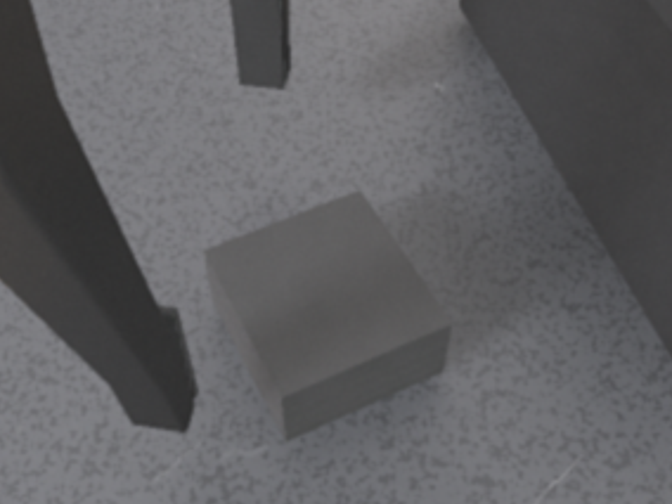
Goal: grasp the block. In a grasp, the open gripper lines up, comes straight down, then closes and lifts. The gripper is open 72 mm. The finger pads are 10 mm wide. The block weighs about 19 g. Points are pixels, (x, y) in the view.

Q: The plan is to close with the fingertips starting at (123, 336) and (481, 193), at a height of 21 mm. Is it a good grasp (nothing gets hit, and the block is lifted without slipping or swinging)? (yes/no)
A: no
